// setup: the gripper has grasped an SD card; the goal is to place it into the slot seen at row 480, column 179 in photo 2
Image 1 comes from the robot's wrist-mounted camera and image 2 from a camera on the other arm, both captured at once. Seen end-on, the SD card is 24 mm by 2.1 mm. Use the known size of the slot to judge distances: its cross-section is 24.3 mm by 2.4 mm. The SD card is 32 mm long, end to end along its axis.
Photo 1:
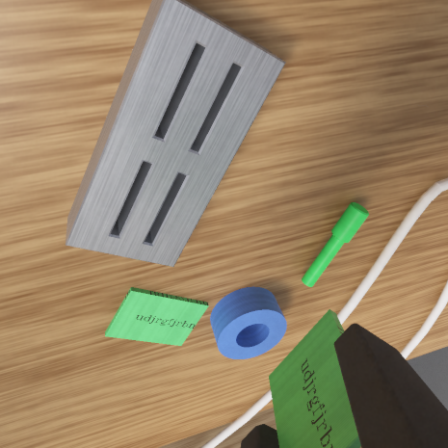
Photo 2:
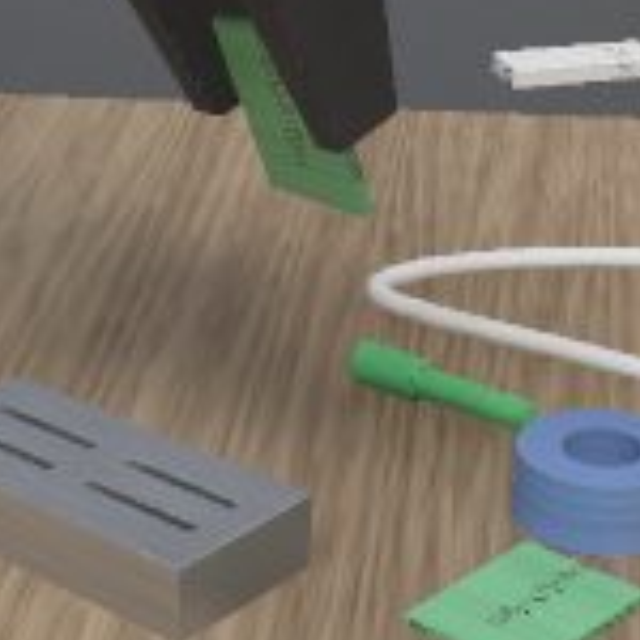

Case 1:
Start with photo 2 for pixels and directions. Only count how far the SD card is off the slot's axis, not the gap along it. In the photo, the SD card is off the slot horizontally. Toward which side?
The right side
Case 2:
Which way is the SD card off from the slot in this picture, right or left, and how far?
Right, 23.2 mm
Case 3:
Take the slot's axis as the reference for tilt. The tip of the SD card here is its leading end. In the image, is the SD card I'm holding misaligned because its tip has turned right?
Yes
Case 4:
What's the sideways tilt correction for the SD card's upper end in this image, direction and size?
Right, 17.7°
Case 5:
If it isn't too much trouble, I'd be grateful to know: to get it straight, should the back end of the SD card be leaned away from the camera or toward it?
Away
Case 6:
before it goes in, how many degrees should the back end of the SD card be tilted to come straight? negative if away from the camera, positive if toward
-10.3°
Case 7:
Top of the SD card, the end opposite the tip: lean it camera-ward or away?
Away
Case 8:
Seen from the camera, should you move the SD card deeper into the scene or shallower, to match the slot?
Shallower
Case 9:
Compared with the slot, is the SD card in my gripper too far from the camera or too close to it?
It's too far from the camera.
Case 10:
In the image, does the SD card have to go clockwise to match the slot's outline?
No.
